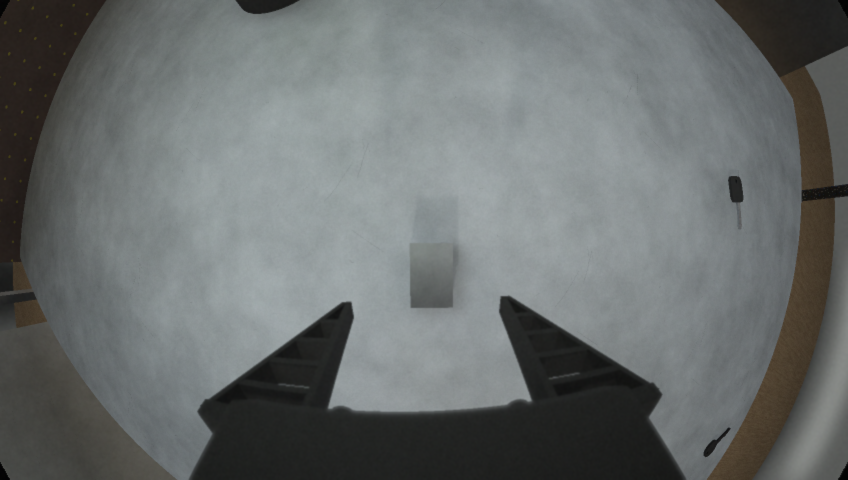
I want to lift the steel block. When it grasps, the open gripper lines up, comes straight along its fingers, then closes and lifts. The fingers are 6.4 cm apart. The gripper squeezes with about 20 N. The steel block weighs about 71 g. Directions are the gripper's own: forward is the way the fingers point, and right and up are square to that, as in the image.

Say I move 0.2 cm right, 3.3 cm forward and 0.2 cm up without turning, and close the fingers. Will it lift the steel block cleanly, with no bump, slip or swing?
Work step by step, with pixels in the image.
Open fingertips: (368, 272) and (488, 268)
Their height above the table: 0.9 cm
Way in: clear.
The fingers overlap it by 0.4 cm from their tips.
Width at the pads: 2.1 cm
Once gripped, the pads press on it head-on.
Weight: about 71 g
Center of mass: (431, 274)
The pads can hold that.
Answer: Yes.

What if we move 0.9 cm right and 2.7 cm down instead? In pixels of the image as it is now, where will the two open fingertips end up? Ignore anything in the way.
(379, 355) and (512, 348)

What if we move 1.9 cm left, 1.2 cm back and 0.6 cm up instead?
(299, 313) and (459, 311)

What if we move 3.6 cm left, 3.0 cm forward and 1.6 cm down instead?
(306, 304) and (418, 303)

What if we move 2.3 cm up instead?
(345, 262) and (503, 256)
